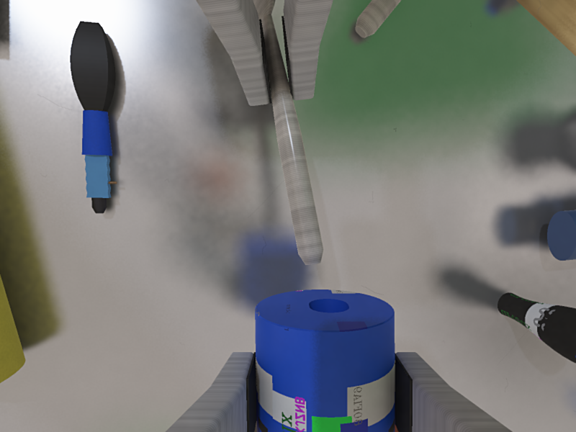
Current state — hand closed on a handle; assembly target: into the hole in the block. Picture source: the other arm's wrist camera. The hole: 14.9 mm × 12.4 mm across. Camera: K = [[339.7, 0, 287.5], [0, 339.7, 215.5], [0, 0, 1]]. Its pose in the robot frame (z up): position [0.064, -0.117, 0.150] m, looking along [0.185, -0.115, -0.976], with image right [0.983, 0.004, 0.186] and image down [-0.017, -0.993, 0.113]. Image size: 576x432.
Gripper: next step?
Tilt the handle's rear end 10.3° right and 4.8° toward the camera, pivoting on its leading end. Roll it 30.4° clockwise, as seen from its rear end. Shift the handle 5 mm right and 5 mm toward the camera. Then push it straight in.
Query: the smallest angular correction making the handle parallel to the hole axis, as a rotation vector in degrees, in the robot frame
[7, -1, -9]
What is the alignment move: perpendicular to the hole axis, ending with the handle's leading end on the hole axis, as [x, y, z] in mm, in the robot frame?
[3.3, 0.6, 6.3]
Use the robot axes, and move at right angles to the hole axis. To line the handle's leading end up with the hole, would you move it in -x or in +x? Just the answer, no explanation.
+x
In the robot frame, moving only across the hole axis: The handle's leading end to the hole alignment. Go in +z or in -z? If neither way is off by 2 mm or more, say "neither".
+z
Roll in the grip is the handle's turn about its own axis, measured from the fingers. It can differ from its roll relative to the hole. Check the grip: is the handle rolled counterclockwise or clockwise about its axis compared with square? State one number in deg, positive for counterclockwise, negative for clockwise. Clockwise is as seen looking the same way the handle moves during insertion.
+30.4
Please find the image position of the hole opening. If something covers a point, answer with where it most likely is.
(328,305)
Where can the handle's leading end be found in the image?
(313,263)
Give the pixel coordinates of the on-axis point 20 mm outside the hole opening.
(328,241)
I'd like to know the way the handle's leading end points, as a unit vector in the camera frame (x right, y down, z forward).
[0.18, 0.98, -0.07]
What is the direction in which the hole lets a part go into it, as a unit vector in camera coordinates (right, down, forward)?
[0.01, 1.00, 0.03]
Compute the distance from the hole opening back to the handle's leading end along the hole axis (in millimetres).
12 mm
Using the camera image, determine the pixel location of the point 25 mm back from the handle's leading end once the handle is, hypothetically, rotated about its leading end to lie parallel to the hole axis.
(312,187)
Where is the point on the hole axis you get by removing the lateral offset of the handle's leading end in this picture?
(328,266)
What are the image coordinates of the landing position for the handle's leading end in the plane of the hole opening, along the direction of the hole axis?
(313,300)
